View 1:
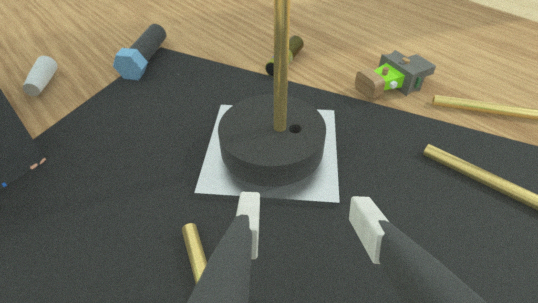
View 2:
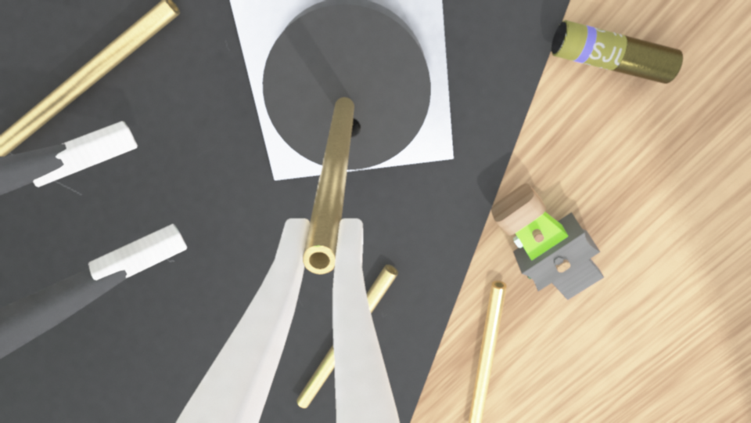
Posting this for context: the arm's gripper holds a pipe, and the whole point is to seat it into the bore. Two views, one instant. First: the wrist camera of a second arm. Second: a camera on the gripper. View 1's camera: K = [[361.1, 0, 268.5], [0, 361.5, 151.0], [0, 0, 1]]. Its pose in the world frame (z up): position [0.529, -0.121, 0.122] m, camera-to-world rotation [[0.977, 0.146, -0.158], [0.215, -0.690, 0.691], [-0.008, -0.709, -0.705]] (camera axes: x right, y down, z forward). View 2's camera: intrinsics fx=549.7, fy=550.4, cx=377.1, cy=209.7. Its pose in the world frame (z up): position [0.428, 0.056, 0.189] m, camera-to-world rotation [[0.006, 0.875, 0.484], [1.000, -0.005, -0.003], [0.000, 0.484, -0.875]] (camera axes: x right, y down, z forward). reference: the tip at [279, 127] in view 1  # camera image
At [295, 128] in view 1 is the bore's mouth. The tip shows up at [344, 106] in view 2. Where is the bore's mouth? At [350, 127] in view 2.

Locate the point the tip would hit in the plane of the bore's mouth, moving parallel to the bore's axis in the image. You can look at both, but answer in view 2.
[344, 105]

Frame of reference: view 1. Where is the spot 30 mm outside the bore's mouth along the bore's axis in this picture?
[297, 87]

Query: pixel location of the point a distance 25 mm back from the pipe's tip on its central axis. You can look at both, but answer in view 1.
[280, 93]

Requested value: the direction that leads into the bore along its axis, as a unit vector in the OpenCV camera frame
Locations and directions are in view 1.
[0.01, 0.71, 0.71]

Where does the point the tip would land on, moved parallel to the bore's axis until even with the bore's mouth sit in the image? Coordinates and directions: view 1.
[279, 128]

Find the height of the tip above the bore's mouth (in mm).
1 mm

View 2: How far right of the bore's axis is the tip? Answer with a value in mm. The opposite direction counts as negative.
-3

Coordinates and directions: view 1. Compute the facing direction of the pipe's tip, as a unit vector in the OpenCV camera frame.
[0.01, 0.71, 0.71]

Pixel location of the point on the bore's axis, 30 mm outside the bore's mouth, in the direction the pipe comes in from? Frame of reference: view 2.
[346, 156]

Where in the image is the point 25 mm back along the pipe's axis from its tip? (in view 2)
[341, 128]

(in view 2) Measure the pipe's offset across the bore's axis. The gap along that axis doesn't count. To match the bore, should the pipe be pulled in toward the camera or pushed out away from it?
Pushed out
